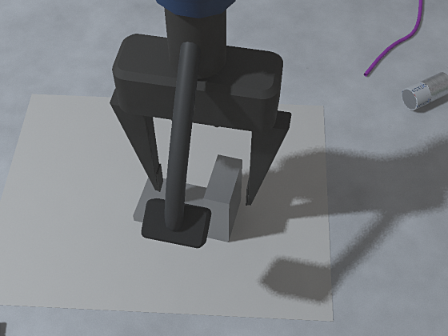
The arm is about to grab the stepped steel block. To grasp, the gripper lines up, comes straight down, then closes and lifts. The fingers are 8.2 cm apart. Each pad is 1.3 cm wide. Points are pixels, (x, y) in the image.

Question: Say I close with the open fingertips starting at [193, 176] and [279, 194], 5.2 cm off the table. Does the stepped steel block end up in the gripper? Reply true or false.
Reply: true
